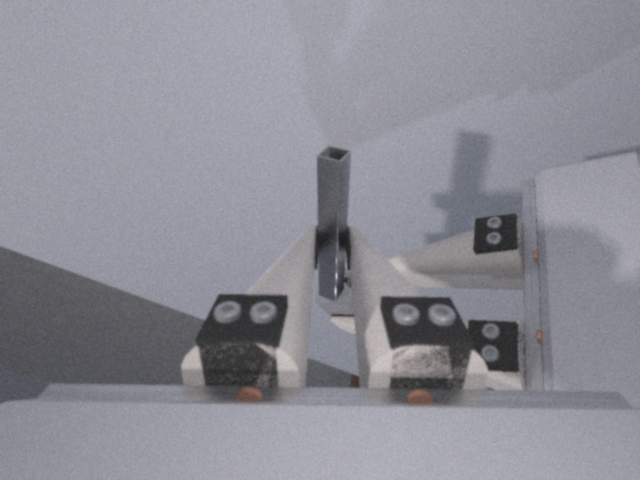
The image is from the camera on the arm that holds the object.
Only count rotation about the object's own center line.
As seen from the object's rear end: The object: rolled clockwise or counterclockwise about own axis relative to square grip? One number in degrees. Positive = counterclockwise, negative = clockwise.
-25
